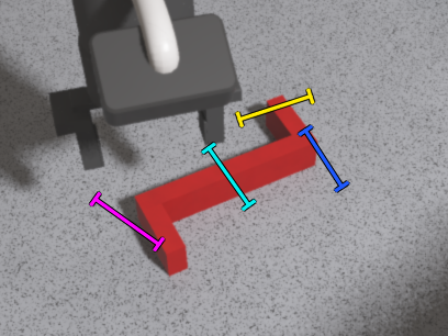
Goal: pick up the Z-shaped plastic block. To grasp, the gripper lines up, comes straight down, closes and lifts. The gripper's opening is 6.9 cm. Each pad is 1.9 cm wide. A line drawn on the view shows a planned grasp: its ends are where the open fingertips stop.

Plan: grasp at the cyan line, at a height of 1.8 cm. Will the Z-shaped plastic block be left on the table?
No.
